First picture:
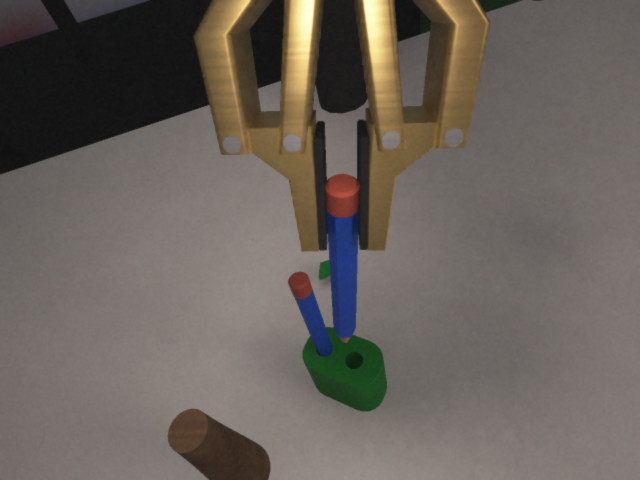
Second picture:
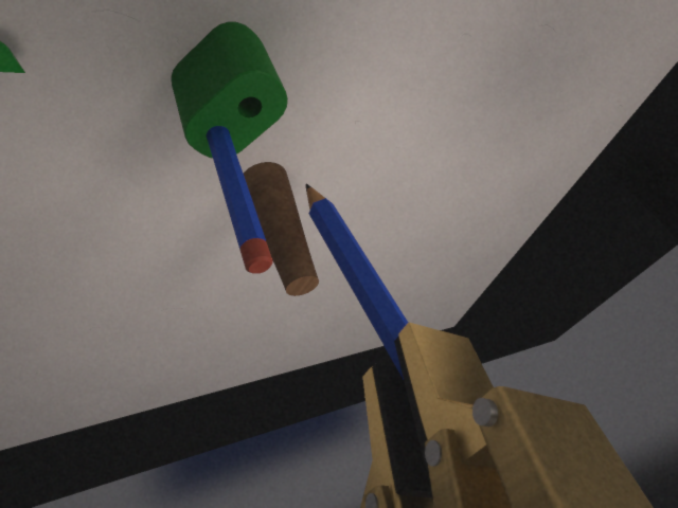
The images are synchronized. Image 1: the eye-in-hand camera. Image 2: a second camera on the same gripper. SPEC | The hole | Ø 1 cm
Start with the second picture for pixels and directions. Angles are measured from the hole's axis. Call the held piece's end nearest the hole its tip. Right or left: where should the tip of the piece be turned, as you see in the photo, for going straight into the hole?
right
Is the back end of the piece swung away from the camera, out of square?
No
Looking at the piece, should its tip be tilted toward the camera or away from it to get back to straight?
toward
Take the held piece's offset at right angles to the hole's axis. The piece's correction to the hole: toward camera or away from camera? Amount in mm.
Toward camera, 7.1 mm.
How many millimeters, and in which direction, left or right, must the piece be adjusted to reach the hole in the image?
8.7 mm, left
